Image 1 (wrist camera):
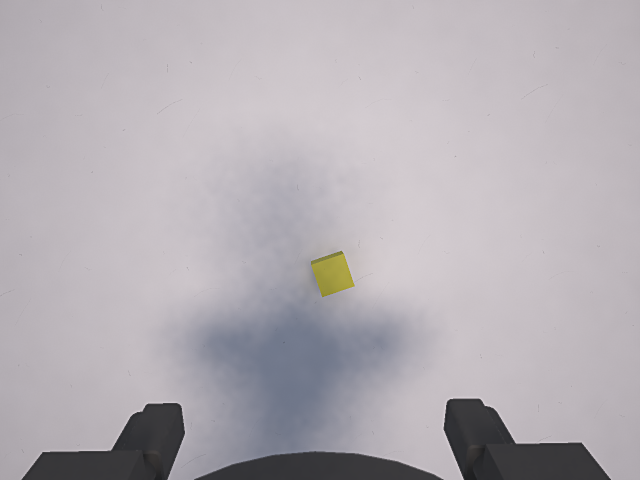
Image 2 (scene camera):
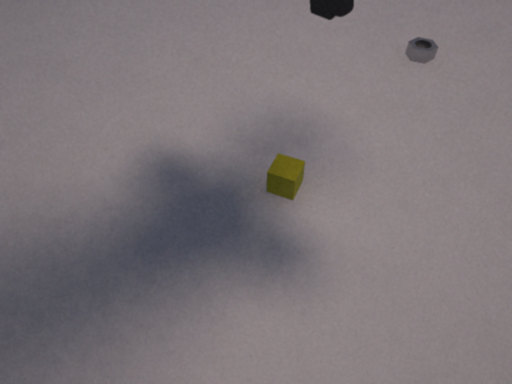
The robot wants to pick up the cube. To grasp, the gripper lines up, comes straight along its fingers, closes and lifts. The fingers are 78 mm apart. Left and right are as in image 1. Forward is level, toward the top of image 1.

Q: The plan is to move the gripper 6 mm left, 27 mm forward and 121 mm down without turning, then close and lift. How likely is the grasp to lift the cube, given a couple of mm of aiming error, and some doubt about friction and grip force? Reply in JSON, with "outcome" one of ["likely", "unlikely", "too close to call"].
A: {"outcome": "unlikely"}
